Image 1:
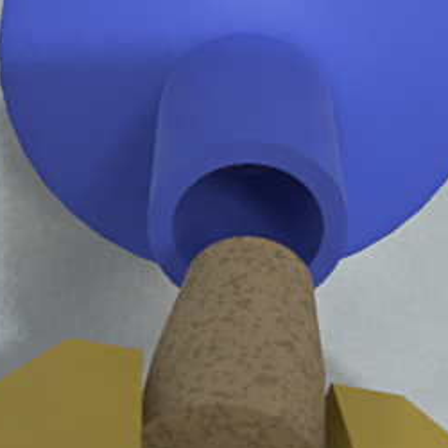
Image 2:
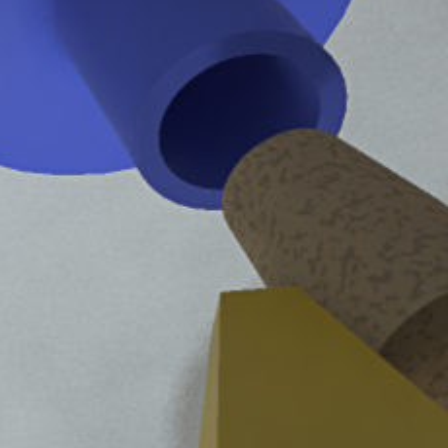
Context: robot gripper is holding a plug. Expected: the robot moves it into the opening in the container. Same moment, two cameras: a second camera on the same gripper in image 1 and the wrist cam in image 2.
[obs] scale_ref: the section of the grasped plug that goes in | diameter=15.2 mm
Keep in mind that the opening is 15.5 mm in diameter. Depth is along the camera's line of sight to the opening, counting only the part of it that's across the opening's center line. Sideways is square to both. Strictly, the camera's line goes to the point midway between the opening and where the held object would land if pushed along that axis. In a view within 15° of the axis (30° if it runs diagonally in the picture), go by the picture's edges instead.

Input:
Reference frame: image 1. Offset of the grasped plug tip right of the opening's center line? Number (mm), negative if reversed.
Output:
0.0
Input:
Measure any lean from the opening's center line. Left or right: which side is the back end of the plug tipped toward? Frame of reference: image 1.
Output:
Left
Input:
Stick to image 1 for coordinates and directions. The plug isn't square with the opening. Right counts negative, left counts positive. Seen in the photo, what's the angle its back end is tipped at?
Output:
5.2°
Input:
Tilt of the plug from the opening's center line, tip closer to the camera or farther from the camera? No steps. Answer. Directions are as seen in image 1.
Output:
Closer
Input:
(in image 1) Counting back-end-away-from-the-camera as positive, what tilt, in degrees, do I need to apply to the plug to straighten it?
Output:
-1.8 degrees
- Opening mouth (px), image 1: (248, 230)
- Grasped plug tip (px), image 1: (249, 290)
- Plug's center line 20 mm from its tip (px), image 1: (229, 436)
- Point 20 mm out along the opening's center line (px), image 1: (250, 351)
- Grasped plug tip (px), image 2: (288, 188)
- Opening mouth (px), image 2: (239, 123)
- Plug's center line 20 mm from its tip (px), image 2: (427, 326)
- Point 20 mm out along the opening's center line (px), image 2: (337, 252)
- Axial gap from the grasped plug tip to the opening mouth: 10.7 mm
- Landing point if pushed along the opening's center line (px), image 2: (239, 124)
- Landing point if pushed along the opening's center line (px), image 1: (248, 229)
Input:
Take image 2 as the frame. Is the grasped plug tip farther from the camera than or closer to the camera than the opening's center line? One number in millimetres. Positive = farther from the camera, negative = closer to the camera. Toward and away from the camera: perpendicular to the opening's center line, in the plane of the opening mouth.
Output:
0.0
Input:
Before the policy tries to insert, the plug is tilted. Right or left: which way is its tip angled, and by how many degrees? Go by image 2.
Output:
Left, 5.5 degrees
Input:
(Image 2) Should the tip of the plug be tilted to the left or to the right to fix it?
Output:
The tip should be tilted to the right.
